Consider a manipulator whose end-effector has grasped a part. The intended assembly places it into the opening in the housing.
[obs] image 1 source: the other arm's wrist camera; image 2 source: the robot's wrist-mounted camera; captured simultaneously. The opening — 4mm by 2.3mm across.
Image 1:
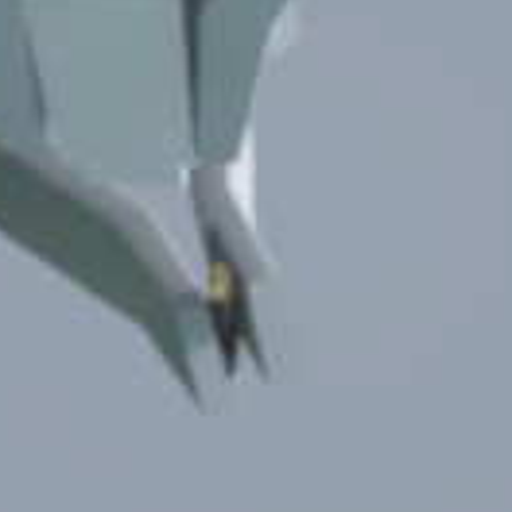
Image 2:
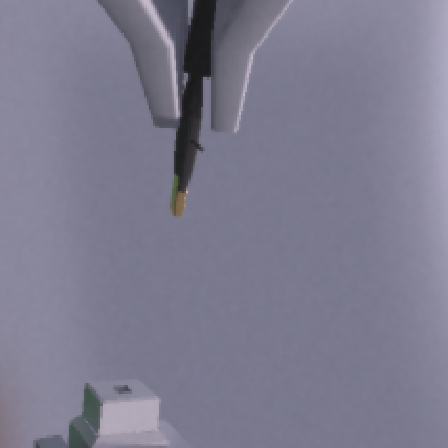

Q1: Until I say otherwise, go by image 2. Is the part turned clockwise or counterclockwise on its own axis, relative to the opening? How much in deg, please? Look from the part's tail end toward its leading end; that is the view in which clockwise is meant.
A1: Can't tell exactly from this view: probably between 16 degrees clockwise and 14 degrees counterclockwise. I'd look again from closer, or from another side.

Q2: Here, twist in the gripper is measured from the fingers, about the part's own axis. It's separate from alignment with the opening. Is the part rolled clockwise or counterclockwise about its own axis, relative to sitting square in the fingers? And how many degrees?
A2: Unclear from this view: somewhere between 15 degrees counterclockwise and 45 degrees counterclockwise. A closer look or another angle would help.

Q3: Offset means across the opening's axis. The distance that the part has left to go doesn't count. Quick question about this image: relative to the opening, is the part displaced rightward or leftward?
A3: It's displaced rightward.

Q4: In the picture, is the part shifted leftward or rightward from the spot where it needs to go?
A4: It's shifted rightward.

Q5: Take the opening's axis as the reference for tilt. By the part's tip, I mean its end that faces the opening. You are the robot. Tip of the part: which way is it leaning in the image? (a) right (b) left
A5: b

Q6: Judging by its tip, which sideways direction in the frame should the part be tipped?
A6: Right

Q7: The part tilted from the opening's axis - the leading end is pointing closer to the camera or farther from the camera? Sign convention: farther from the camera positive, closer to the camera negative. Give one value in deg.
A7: 11

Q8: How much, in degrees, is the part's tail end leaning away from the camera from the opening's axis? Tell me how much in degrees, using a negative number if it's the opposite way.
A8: -11

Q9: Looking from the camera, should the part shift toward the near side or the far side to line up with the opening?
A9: Near side

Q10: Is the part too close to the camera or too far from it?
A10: Too far
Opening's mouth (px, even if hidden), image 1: (139, 138)
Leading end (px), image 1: (218, 275)
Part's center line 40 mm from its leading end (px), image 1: (224, 344)
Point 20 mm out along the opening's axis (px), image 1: (152, 231)
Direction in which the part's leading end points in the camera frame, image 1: [0.05, -0.29, -0.96]
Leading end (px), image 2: (176, 214)
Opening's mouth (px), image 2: (121, 389)
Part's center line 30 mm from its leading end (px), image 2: (201, 39)
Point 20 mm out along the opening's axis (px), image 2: (132, 267)
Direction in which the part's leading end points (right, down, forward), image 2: [-0.17, 0.97, 0.16]
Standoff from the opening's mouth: 29.1 mm
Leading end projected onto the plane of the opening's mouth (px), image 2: (161, 384)
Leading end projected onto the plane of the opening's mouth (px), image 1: (210, 148)
